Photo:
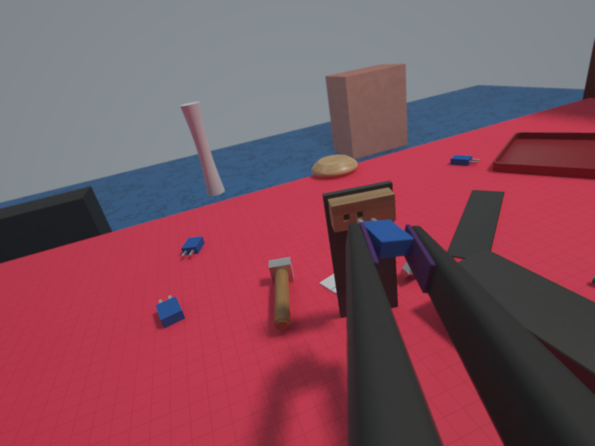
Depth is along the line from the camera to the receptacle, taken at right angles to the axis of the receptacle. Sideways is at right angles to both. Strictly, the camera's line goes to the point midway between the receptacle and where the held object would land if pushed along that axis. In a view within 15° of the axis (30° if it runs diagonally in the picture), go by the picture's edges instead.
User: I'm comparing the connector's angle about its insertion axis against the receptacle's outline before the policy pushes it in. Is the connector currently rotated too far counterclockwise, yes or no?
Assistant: No.
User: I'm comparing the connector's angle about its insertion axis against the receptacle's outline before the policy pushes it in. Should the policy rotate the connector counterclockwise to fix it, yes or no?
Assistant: Yes.
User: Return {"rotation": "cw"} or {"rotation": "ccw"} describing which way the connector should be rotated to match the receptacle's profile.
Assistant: {"rotation": "ccw"}
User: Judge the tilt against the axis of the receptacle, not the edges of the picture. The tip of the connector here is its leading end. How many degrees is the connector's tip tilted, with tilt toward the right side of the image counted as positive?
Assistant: -9°
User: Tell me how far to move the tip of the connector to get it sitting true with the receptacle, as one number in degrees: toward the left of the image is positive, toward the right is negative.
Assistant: -9°
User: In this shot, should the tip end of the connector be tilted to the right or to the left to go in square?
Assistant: It should be tilted to the right.
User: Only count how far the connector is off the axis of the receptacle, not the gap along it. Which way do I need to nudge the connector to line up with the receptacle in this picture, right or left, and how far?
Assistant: Left, 4.5 mm
